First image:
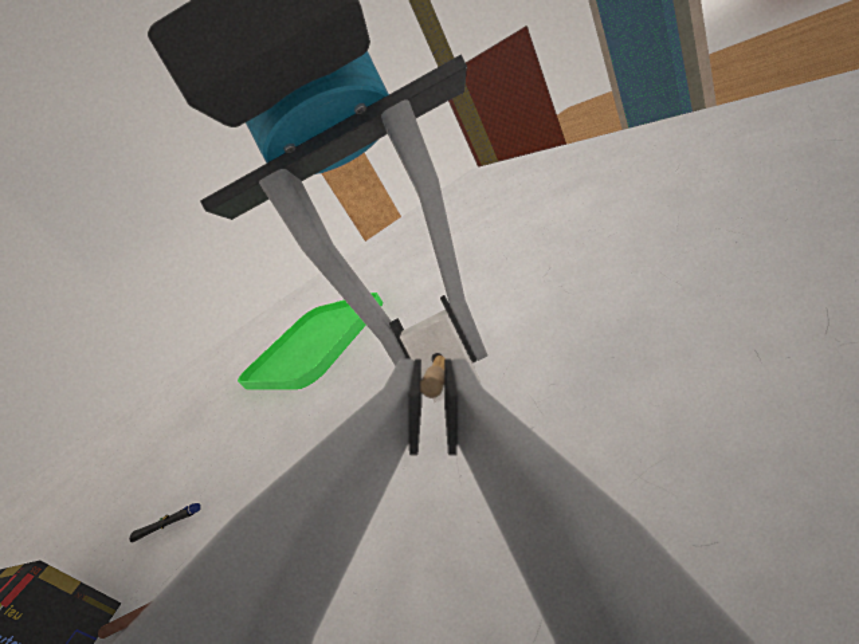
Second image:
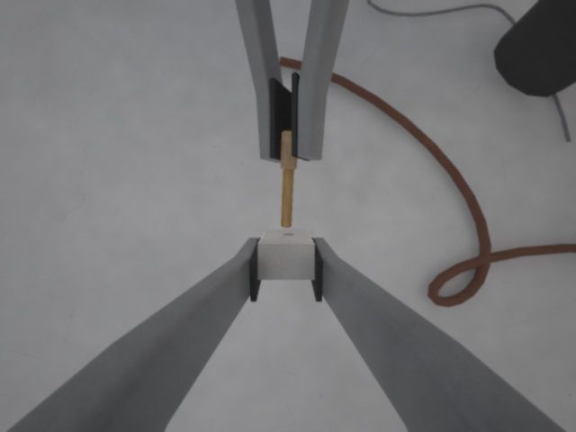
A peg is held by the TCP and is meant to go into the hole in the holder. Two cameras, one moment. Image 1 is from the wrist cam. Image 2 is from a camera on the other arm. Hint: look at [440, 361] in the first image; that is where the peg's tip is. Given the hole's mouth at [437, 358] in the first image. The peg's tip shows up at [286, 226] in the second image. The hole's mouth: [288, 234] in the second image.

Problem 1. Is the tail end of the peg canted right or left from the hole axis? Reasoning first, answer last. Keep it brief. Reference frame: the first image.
Leading end at [440, 361]
30 mm back along its center line: [434, 378]
If it were straight, that would be at [442, 385]
The difference has a component of 7.3 px left
At about 2.94 px/mm, that's 7.3 / 2.94 = 2.5 mm
Its tail end leans asin(2.5 / 30) = 5° that way, so its leading end points right
Answer: Left
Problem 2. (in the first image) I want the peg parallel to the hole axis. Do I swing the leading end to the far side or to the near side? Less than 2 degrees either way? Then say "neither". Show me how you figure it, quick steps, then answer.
If it were straight, the peg would be seen about 16° from end-on
It's seen about 12° from end-on
Its tail end leans 16 - 12 = 4° to the near side, so its leading end points to the far side
Answer: Near side
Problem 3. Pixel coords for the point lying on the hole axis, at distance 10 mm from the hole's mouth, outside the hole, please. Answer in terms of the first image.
[437, 365]
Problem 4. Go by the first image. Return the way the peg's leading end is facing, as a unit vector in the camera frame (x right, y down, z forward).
[0.10, -0.08, 0.99]
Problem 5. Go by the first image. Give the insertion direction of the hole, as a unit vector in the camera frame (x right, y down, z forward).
[0.02, -0.16, 0.99]
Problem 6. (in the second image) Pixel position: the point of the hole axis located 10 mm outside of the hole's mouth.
[288, 212]
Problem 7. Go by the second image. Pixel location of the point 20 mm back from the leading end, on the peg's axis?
[288, 183]
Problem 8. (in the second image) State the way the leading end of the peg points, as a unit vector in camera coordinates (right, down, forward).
[-0.04, 0.98, 0.20]
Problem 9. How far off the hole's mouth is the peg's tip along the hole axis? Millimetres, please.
3.6 mm
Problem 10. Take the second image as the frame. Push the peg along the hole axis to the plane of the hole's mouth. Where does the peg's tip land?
[286, 234]
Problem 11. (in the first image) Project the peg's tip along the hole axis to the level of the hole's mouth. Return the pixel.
[440, 358]
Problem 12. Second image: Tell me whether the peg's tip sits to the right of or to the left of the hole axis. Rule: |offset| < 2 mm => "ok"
ok
